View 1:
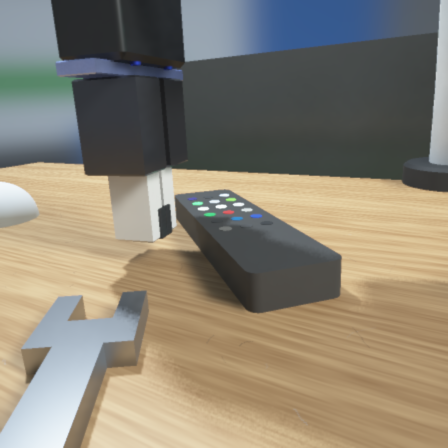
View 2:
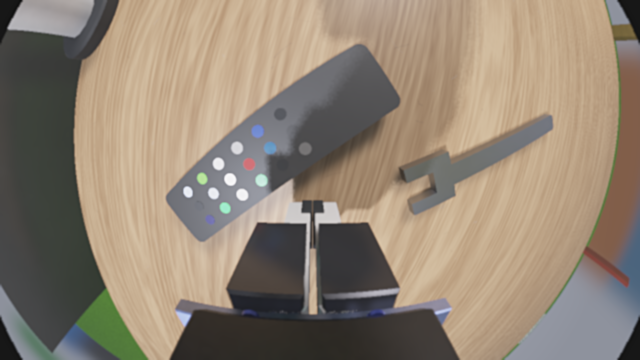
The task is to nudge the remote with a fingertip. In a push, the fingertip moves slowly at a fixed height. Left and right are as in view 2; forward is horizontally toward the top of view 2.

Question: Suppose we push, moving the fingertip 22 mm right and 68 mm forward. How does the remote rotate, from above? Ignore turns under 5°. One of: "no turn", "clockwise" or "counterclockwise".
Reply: counterclockwise

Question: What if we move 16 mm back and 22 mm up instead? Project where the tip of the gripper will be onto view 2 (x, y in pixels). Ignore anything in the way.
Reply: (313, 259)

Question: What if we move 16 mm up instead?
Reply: (312, 230)
